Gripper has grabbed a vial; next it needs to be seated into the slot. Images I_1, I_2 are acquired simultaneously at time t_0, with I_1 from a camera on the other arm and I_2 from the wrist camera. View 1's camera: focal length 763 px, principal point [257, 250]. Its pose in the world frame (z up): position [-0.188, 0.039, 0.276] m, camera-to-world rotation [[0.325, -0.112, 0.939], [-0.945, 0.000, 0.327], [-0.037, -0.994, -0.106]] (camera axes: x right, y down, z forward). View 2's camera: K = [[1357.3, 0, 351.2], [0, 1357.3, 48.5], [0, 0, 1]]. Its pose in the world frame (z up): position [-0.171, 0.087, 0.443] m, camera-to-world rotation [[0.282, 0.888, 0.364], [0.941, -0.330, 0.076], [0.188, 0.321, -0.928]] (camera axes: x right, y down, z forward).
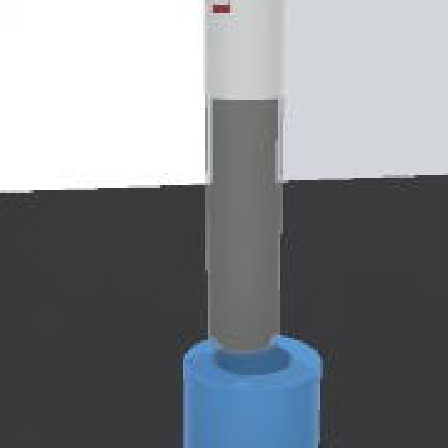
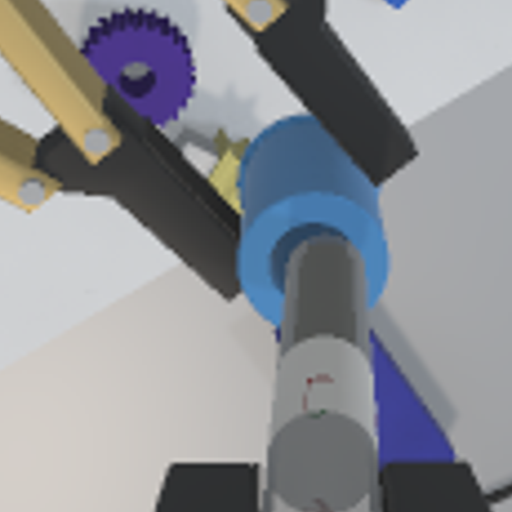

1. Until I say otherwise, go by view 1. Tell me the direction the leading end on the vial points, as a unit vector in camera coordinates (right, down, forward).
[-0.01, 0.94, 0.33]

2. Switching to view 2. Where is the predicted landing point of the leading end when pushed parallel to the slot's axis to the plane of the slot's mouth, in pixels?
[325, 264]

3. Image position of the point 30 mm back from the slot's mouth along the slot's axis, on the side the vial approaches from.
[318, 342]

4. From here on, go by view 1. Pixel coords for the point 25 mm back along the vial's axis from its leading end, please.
[243, 212]

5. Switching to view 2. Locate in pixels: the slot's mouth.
[313, 265]

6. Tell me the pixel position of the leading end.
[326, 270]

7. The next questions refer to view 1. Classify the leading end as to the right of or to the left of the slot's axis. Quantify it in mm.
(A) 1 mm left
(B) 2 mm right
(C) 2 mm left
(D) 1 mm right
C

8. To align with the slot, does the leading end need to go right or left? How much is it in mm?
right, 2 mm

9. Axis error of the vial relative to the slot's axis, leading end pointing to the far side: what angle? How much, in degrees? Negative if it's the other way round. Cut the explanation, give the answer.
4

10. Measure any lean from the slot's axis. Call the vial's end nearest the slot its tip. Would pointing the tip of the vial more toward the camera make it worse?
No

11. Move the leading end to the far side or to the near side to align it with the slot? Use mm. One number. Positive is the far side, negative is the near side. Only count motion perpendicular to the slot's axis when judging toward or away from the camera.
-1

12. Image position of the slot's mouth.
[252, 358]

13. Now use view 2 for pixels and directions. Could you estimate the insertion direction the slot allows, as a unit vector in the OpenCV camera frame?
[-0.05, -0.22, 0.97]

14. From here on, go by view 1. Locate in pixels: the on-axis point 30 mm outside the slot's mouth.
[254, 199]

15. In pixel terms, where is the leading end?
[243, 342]

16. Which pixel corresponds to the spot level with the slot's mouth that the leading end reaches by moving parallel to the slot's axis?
[243, 355]

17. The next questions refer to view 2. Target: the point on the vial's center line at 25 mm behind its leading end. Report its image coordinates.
[325, 326]

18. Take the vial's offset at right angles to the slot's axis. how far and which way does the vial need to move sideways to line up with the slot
2 mm left

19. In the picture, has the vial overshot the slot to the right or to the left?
It has overshot to the right.
